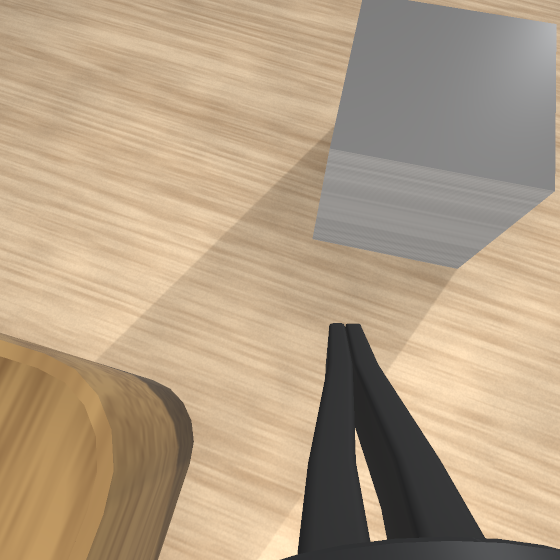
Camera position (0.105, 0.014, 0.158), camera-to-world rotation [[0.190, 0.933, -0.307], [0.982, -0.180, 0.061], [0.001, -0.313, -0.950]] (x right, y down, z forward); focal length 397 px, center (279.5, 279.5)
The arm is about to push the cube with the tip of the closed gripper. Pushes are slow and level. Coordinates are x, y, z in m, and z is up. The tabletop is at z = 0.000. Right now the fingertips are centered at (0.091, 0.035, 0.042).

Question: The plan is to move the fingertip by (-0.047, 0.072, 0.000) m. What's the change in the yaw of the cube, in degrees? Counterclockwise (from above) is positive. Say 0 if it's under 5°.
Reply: 33

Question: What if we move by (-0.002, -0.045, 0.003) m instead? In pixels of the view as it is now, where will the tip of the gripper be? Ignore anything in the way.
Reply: (186, 367)

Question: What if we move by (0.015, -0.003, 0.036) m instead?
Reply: (373, 396)

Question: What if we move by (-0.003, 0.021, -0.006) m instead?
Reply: (402, 326)

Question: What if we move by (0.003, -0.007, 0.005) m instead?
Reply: (324, 359)

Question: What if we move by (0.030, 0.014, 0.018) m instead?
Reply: (445, 448)
